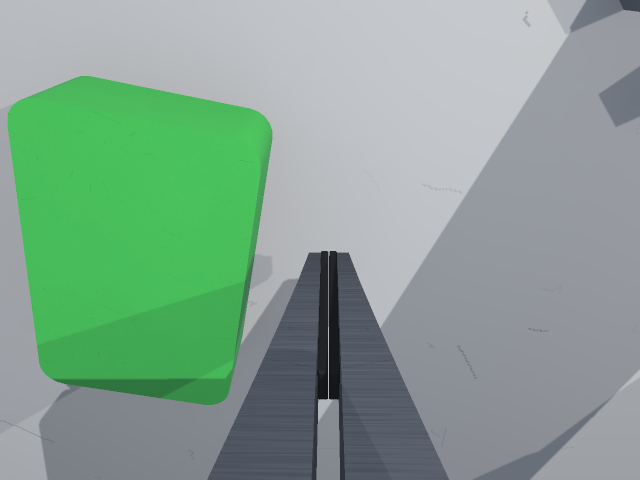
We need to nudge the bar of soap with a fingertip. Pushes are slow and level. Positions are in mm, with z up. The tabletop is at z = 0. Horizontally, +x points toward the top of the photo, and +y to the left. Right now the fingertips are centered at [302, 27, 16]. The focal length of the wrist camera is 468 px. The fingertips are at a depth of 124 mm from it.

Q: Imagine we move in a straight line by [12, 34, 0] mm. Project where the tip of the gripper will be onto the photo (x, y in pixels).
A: [193, 220]

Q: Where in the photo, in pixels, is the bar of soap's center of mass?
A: [152, 254]

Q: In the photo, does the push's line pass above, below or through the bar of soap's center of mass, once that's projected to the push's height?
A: Above it

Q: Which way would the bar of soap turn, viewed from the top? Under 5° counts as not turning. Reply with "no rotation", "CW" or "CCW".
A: CCW

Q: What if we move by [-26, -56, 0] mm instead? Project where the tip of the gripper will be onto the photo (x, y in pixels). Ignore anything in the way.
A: [519, 338]

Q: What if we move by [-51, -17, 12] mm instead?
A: [384, 430]

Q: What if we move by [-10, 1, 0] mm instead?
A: [324, 291]
